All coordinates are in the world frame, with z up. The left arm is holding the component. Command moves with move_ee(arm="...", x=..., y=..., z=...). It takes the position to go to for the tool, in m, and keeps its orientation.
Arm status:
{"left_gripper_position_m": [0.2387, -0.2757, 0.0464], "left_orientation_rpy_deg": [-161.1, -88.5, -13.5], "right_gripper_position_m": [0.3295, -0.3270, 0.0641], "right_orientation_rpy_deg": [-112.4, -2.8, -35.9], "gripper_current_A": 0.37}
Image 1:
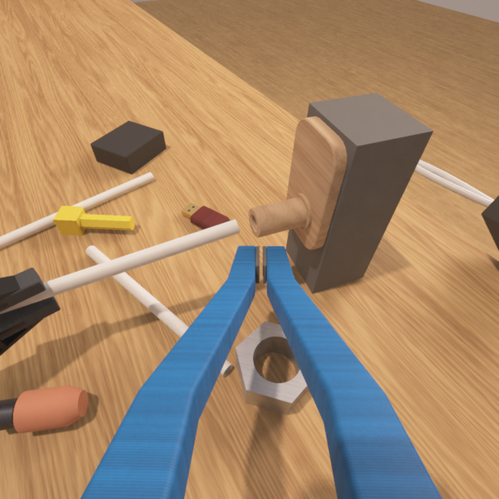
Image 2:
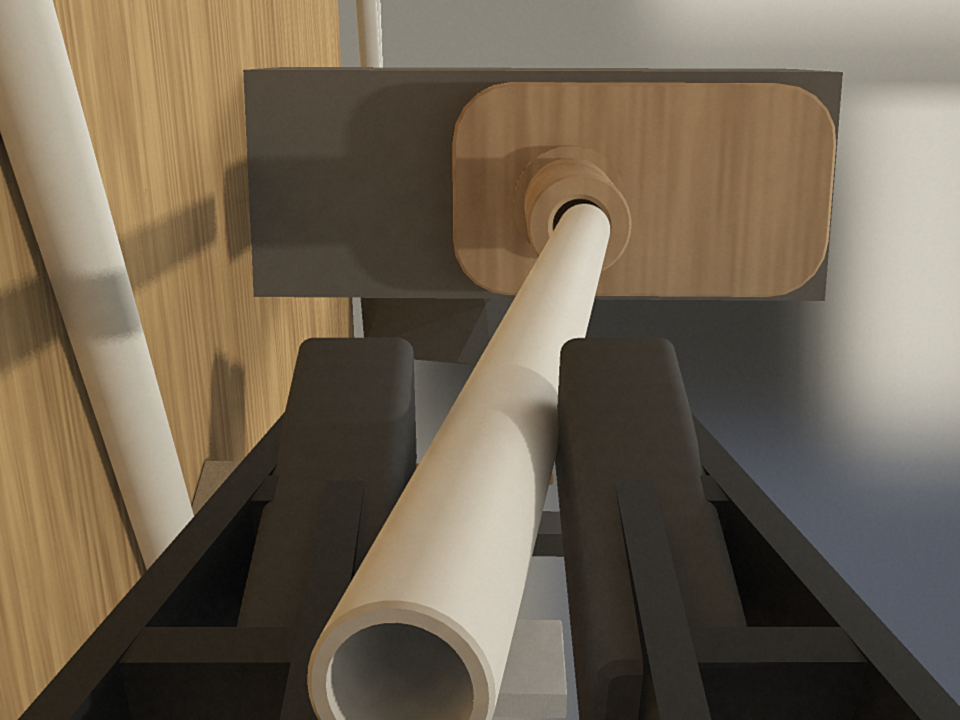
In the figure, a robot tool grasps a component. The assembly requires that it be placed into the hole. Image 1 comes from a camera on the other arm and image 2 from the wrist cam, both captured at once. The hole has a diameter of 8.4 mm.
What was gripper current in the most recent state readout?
0.37 A
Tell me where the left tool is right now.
[0.2387, -0.2757, 0.0464]
